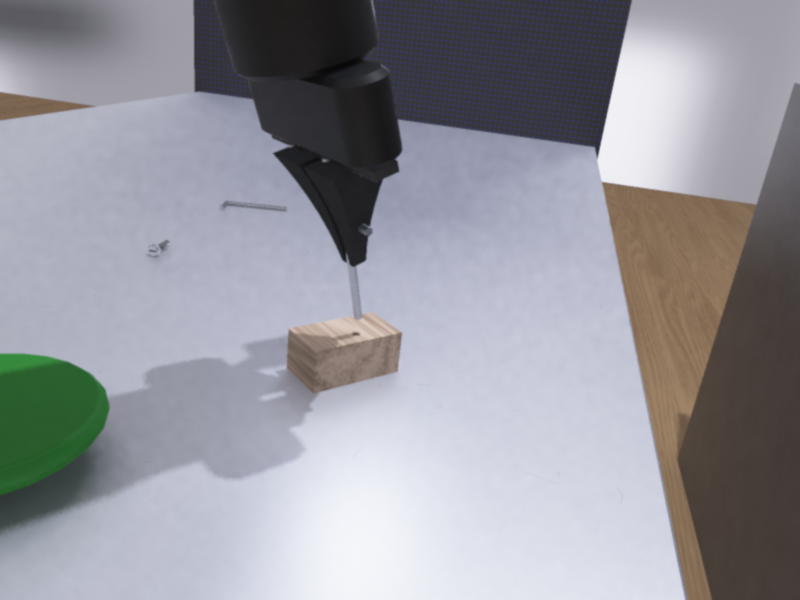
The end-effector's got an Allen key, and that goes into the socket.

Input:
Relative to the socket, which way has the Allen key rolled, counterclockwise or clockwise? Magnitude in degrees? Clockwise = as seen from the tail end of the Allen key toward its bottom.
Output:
Unclear from this view: probably between 49 degrees clockwise and 7 degrees counterclockwise. I'd look again from closer, or from another side.
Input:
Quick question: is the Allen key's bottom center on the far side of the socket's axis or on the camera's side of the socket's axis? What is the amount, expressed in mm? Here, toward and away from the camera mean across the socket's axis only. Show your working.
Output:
Bottom at [358, 318], socket at [355, 333]
Gap along the axis ≈ 10.2 mm
Pushed straight in, it lands at [356, 333]
Its miss has a component of 0.3 px towards the camera
Scale that way ≈ 0.74 px/mm
Offset = 0.3 / 0.74 = 0.4 mm
Final answer: 0.4 mm to the camera's side
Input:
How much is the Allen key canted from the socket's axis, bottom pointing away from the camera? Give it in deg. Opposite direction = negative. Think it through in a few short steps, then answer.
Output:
Bottom at [358, 318]
30 mm back along its center line: [352, 273]
If it were straight, that would be at [362, 269]
The difference has a component of 2.9 px towards the camera
At about 0.62 px/mm, that's 2.9 / 0.62 = 4.7 mm
Its tail end leans asin(4.7 / 30) = 9° that way, so its bottom points away from the camera
Final answer: 9
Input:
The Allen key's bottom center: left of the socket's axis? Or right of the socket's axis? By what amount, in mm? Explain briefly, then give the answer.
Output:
Bottom at [358, 318], socket at [355, 333]
Gap along the axis ≈ 10.2 mm
Pushed straight in, it lands at [356, 333]
Its miss has a component of 1.0 px right
Scale that way ≈ 1.71 px/mm
Offset = 1.0 / 1.71 = 0.6 mm
Final answer: 0.6 mm right
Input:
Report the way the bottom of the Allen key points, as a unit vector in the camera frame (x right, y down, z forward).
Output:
[0.07, 0.85, 0.52]
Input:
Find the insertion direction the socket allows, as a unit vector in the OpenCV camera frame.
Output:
[-0.10, 0.92, 0.38]
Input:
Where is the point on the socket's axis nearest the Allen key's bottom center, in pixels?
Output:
[357, 317]
